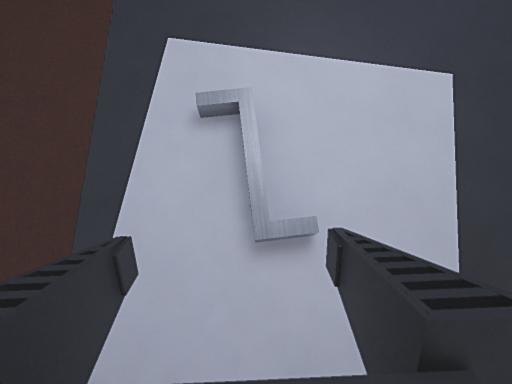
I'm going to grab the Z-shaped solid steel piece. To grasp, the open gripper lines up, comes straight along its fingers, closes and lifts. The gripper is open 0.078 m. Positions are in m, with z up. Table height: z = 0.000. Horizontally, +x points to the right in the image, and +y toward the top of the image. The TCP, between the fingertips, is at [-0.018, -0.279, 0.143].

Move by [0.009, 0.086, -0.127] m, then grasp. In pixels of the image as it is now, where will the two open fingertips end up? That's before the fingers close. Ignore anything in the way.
[211, 165] and [297, 162]

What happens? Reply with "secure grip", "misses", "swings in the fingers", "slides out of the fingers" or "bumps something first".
secure grip
